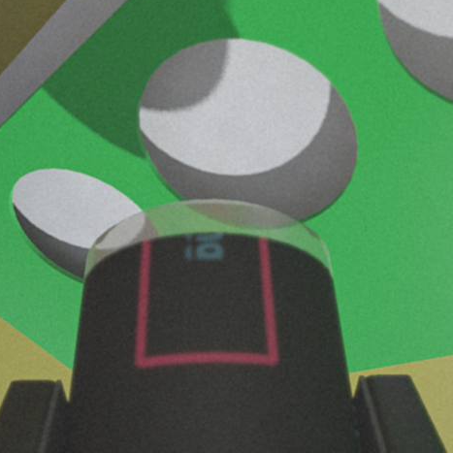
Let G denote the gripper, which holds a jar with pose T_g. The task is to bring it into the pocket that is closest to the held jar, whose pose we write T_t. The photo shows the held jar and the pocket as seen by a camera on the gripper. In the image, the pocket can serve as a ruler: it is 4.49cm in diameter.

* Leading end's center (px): (207, 261)
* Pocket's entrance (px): (241, 147)
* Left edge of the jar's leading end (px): (99, 252)
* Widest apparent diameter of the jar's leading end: 216 px
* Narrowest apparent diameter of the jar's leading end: 106 px
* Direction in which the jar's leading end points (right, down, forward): [-0.01, -0.84, 0.54]
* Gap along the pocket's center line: 23.5 mm
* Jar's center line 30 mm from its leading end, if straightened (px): (148, 413)
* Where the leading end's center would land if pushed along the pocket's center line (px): (238, 182)
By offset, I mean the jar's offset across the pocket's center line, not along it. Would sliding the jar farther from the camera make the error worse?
Yes
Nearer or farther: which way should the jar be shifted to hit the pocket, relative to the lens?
Nearer
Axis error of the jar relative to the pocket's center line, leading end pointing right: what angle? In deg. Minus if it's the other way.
-20
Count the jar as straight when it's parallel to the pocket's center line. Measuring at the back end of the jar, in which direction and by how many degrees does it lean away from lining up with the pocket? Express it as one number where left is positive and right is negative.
-20°
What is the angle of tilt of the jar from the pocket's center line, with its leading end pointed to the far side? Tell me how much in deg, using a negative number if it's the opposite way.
-8
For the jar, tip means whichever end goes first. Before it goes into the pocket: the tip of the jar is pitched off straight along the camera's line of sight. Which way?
Toward the lens
